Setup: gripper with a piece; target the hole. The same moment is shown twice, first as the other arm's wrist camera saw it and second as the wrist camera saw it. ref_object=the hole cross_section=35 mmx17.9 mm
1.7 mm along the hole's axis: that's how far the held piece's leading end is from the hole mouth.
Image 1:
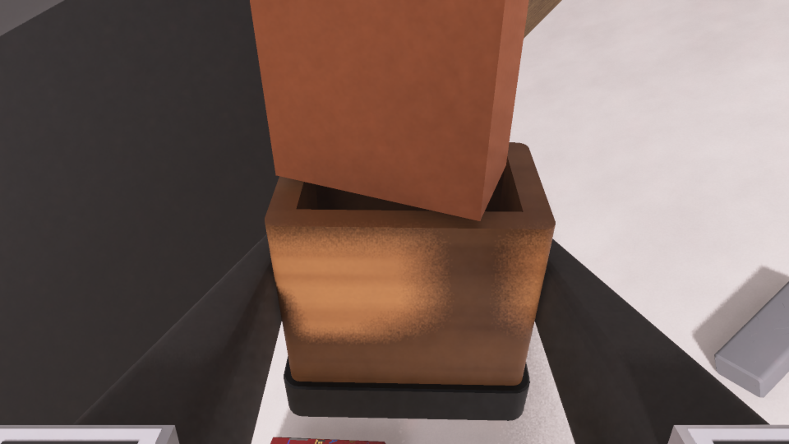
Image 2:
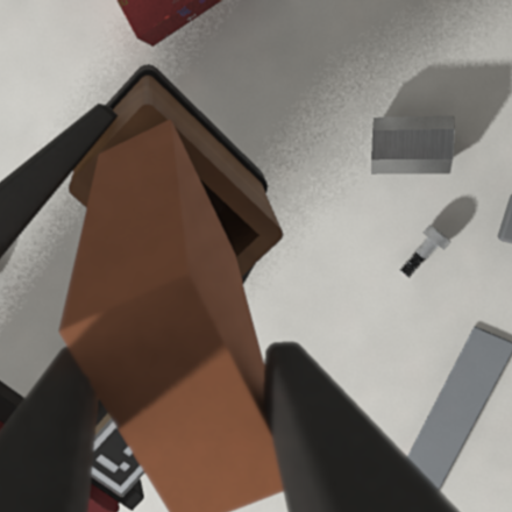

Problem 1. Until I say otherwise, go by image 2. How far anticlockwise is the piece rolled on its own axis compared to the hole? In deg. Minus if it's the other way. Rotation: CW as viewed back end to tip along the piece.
-21
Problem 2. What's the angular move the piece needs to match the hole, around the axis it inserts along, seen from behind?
21 degrees counterclockwise
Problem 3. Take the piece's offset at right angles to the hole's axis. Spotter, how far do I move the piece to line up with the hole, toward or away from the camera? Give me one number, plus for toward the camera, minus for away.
-2.2 mm
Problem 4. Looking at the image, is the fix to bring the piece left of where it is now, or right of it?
The fix is to bring it right.
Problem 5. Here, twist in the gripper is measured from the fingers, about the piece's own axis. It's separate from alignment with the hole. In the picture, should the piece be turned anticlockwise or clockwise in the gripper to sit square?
clockwise
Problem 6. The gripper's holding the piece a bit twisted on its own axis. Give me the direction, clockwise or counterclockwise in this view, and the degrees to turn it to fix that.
Clockwise, 25°
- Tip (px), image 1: (392, 170)
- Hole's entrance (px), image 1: (409, 179)
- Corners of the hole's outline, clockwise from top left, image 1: (312, 152), (506, 154), (523, 211), (296, 209)
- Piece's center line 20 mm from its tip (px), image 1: (392, 50)
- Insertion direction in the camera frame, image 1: [0.00, 0.80, 0.60]
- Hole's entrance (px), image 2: (177, 212)
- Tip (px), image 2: (169, 206)
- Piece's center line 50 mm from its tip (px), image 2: (176, 301)
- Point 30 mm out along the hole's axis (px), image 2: (182, 262)
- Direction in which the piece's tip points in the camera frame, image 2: [-0.02, -0.44, 0.90]
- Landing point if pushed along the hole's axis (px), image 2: (169, 203)
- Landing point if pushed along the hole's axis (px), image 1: (392, 179)
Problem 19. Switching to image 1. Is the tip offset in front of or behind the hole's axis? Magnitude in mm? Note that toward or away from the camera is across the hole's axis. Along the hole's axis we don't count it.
Behind, 0.2 mm
